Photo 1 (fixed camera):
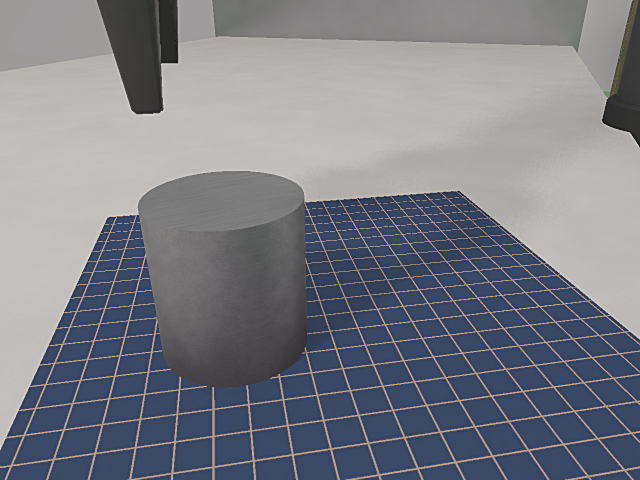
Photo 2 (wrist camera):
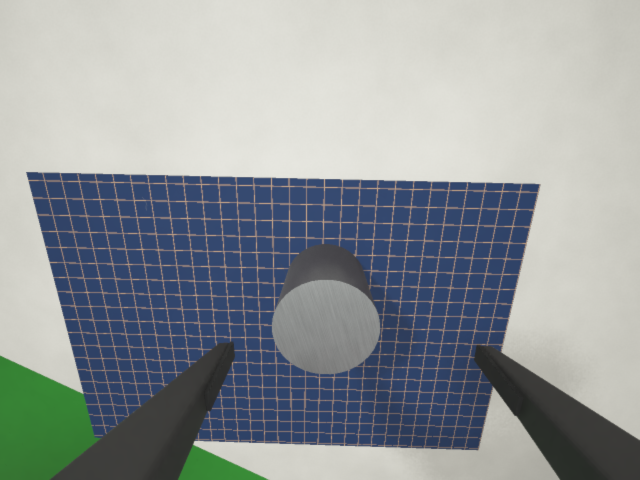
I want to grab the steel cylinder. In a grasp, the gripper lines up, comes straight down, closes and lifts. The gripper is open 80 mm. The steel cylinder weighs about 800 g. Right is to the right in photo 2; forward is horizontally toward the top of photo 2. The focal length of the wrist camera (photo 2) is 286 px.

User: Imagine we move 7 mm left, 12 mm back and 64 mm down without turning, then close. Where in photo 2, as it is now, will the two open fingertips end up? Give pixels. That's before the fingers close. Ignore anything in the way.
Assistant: (258, 294) and (400, 295)

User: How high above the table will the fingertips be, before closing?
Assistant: 22 mm

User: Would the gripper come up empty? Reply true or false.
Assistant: false

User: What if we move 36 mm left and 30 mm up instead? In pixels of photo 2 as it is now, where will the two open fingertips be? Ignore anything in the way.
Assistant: (44, 428) and (382, 434)

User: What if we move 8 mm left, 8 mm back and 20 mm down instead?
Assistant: (231, 333) and (427, 336)
